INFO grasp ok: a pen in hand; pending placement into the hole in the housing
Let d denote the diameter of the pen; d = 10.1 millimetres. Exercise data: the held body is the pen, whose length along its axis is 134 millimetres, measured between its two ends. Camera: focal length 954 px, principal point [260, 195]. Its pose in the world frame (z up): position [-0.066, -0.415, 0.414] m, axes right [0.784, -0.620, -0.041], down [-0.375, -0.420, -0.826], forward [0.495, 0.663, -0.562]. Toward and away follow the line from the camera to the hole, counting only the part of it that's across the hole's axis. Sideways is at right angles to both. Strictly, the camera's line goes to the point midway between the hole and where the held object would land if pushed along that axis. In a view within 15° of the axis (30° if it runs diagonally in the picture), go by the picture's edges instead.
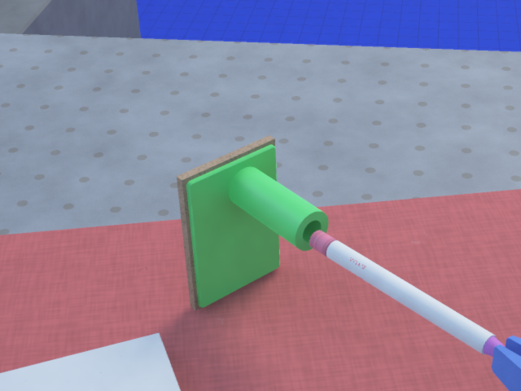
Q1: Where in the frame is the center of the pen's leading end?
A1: [315, 238]
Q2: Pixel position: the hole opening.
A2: [312, 231]
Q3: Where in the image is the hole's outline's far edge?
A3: [318, 235]
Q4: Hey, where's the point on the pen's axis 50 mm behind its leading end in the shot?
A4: [386, 282]
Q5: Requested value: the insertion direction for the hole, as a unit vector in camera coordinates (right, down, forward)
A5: [-0.62, -0.42, 0.66]
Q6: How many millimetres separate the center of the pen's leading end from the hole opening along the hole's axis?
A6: 3.5 mm
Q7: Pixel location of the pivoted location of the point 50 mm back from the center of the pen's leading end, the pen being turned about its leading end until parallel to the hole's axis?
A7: [382, 284]
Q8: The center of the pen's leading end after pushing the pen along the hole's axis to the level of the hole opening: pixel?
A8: [310, 235]
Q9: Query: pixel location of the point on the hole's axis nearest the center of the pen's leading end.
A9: [316, 234]
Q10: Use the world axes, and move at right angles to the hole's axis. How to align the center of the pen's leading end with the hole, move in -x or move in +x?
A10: +x
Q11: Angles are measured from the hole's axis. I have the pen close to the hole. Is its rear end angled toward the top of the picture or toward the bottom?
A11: Top
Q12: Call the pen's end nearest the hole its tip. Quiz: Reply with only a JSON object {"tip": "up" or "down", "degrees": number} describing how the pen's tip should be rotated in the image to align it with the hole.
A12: {"tip": "up", "degrees": 2}
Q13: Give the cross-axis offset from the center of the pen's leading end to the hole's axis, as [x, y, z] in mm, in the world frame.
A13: [1.0, 0.0, 2.1]
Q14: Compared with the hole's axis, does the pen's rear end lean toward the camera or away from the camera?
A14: away
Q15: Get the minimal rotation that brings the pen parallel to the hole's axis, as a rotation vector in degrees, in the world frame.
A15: [0, 0, -3]
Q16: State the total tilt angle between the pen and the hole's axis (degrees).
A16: 3°
